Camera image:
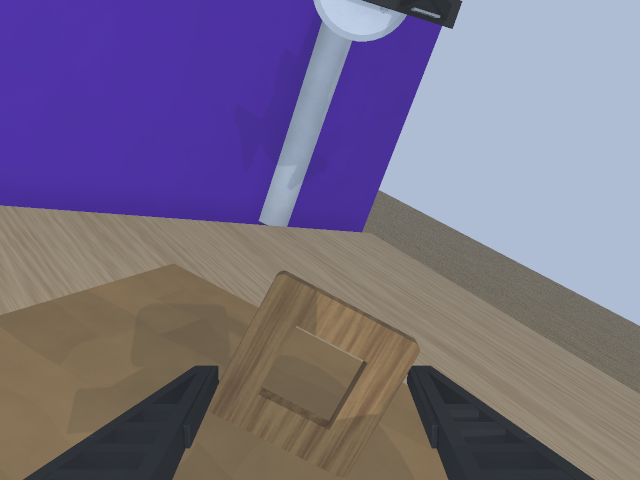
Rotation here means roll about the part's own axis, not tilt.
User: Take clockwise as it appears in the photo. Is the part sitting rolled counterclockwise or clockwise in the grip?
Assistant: Clockwise

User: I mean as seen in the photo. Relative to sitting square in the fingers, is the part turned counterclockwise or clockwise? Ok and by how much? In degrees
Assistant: 28° clockwise
